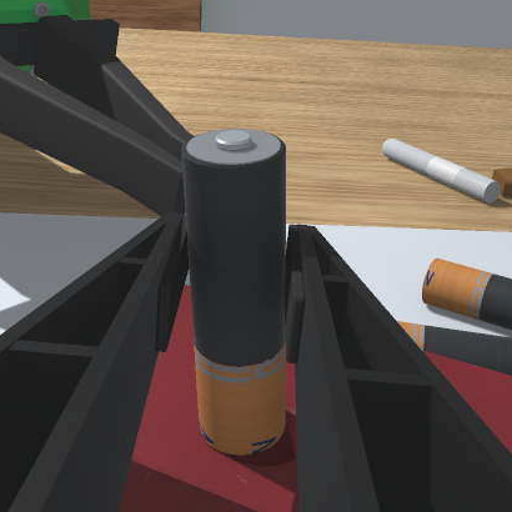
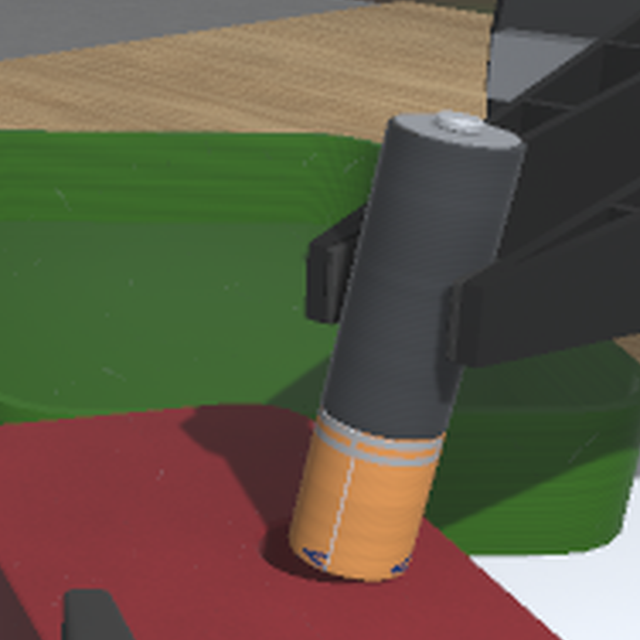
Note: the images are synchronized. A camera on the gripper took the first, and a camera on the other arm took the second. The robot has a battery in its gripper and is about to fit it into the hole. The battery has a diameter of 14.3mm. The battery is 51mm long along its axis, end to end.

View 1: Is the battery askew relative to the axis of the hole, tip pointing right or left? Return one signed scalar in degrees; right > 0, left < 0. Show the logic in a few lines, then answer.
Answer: Tip at (242, 425)
50 mm back along its center line: (233, 144)
If it were straight, that would be at (256, 135)
The difference has a component of 21.4 px left
At about 7.18 px/mm, that's 21.4 / 7.18 = 3.0 mm
Its upper end leans asin(3.0 / 50) = 3° that way, so its tip points right
So: 3
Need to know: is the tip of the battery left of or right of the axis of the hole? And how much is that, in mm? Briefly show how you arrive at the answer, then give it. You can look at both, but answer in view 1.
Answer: Tip at (242, 425), hole at (262, 430)
Gap along the axis ≈ 0.8 mm
Pushed straight in, it lands at (242, 429)
Its miss has a component of 20.2 px left
Scale that way ≈ 5.99 px/mm
Offset = 20.2 / 5.99 = 3.4 mm
So: left, 3.4 mm
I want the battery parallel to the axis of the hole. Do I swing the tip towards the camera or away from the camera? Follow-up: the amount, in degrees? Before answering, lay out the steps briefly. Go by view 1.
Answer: If it were straight, the battery would be seen about 52° from end-on
It's seen about 47° from end-on
Its upper end leans 52 - 47 = 5° towards the camera, so its tip points away from the camera
So: towards, 5°
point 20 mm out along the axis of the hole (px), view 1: (268, 326)
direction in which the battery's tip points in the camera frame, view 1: [0.01, 0.89, 0.45]
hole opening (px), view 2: (325, 547)
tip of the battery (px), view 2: (347, 552)
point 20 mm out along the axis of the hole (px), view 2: (346, 393)
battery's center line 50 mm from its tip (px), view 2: (457, 129)
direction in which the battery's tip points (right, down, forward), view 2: [-0.13, 0.88, 0.46]
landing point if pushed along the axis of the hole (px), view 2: (346, 558)
